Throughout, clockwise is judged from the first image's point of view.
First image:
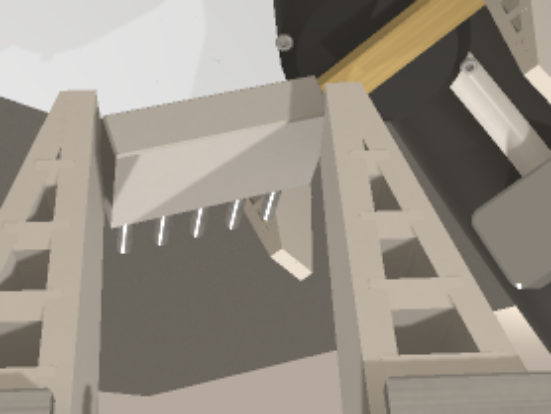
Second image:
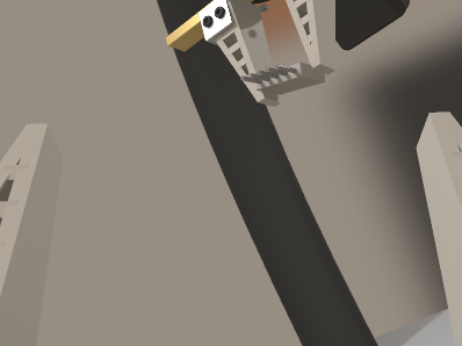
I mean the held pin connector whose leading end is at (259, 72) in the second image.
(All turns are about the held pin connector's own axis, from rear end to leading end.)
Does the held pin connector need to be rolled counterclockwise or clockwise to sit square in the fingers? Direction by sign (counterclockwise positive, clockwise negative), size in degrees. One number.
-17
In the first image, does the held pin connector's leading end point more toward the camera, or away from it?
Away
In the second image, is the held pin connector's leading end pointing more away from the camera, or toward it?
Toward
